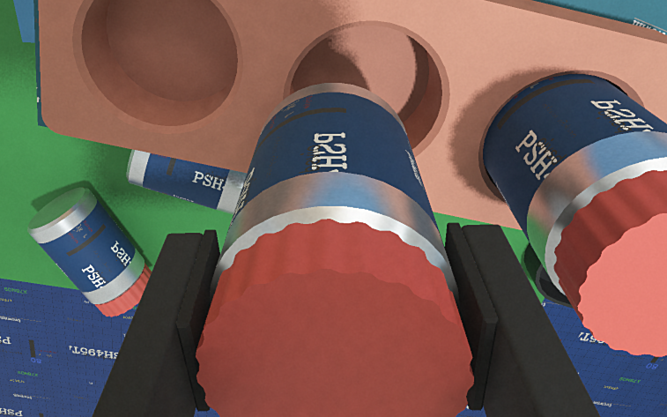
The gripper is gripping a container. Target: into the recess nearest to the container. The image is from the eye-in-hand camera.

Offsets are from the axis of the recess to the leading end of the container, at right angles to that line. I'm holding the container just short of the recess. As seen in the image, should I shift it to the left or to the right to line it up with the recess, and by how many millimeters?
To the right, 11 mm
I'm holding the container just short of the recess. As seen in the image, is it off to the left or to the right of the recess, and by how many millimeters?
To the left, 11 mm
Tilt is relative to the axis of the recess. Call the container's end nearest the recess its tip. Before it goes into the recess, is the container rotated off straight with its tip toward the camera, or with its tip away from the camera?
It's rotated with its tip away from the camera.
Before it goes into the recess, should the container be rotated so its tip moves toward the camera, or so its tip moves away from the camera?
It should be rotated so its tip moves toward the camera.
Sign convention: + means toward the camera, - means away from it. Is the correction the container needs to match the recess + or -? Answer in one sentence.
The correction is +.
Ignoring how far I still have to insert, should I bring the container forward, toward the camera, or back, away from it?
I should bring it forward.
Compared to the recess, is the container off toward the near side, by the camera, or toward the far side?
Toward the far side, 11 mm.
